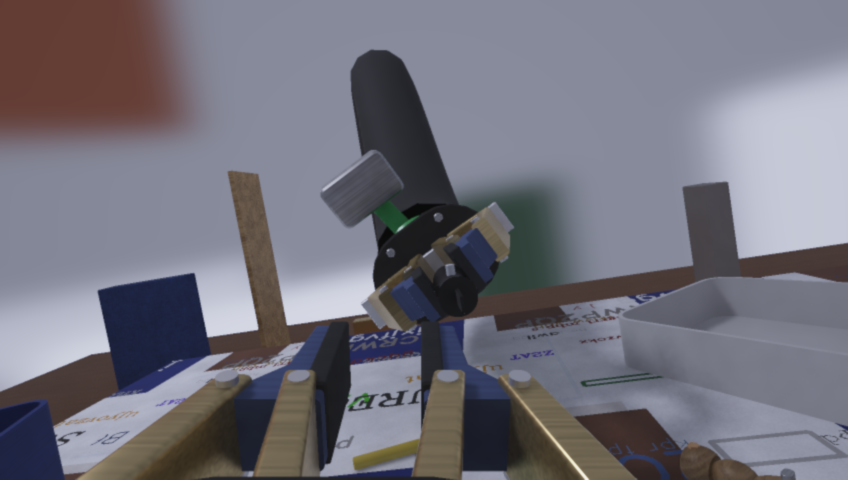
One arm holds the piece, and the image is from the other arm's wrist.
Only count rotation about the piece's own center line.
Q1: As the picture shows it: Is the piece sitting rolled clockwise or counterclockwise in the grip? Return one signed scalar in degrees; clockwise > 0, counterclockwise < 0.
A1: +27
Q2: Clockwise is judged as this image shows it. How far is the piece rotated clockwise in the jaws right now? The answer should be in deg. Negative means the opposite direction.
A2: +27
